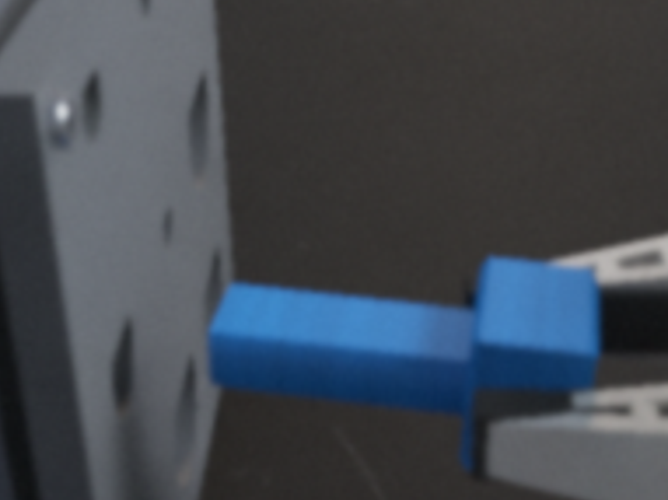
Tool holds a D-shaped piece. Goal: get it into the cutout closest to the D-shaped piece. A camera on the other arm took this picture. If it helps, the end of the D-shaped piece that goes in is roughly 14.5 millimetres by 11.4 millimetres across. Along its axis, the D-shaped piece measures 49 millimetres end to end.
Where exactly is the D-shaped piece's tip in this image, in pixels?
[221, 332]
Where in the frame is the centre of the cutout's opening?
[123, 363]
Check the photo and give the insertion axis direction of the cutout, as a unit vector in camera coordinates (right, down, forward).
[-1.00, -0.01, 0.02]
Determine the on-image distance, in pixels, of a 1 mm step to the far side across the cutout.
1.5
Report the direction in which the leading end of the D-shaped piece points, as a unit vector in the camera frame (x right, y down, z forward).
[-0.99, -0.11, 0.11]
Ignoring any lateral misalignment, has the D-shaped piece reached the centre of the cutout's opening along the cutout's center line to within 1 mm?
No
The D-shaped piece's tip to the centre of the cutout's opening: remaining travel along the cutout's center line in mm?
14 mm
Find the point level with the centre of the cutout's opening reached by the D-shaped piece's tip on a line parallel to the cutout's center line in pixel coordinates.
[118, 331]
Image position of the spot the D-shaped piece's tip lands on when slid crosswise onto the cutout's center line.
[224, 364]
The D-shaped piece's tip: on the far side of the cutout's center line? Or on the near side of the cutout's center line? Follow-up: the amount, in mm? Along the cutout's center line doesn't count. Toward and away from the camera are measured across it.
Unclear from this view: somewhere between 10 mm to the near side and 1 mm to the far side. A closer look or another angle would help.
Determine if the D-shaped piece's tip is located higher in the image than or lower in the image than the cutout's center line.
Higher
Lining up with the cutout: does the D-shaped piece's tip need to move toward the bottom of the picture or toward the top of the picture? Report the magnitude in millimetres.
4 mm down
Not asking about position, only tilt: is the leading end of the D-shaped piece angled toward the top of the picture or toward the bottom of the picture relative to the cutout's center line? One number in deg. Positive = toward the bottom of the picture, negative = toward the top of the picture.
-6
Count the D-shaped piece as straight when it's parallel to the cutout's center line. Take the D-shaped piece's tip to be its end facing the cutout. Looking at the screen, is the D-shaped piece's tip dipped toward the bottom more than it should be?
No
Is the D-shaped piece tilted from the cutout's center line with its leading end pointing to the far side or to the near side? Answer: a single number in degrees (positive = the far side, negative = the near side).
5
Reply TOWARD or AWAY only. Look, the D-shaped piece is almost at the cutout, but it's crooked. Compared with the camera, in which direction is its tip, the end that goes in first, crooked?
AWAY
